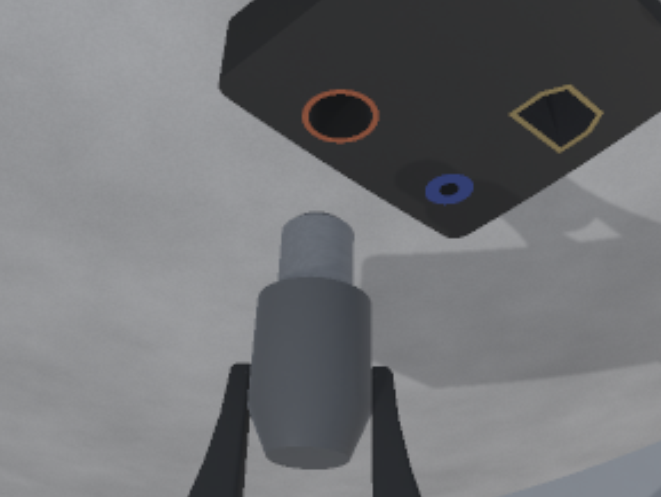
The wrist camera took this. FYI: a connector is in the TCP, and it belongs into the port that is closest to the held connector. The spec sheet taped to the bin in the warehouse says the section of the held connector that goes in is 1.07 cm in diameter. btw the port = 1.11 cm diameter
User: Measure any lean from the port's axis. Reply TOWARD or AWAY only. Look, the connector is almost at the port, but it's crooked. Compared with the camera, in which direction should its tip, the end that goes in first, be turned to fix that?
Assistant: AWAY

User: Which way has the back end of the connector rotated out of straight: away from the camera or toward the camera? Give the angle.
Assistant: Away from the camera, 3°

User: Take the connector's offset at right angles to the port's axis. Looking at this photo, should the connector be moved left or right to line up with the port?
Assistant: It should be moved right.

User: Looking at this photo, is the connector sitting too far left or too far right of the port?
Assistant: It's sitting too far left.

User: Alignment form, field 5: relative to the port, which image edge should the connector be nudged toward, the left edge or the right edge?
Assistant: Right edge

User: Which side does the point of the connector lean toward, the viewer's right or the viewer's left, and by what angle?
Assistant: The viewer's right, 2°
